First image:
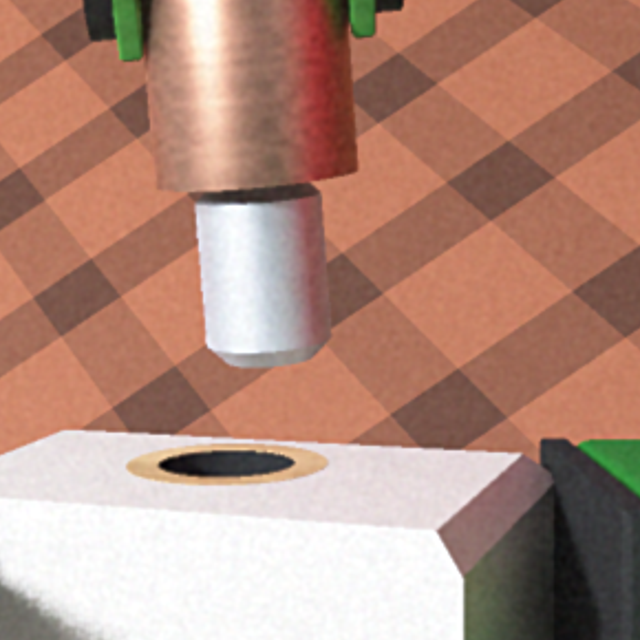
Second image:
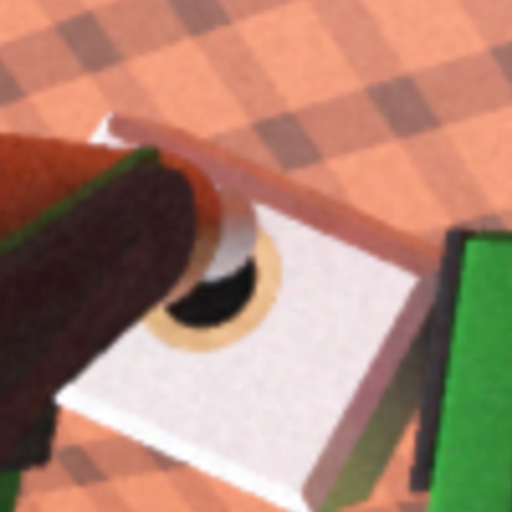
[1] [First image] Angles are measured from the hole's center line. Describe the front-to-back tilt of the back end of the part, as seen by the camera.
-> Leaning toward the camera
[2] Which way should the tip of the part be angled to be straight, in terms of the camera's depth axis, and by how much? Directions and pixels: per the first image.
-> Toward the camera, 2°
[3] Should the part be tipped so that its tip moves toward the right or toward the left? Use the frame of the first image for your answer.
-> Its tip should move toward the left.
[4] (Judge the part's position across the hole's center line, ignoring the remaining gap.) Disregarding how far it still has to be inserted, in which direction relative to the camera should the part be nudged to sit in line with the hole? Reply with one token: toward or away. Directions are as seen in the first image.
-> toward
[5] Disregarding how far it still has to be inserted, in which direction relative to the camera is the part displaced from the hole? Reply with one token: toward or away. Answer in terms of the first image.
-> away
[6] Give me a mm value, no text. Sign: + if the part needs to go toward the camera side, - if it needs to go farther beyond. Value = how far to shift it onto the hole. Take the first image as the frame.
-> 5.0
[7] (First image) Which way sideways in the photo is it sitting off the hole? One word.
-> right
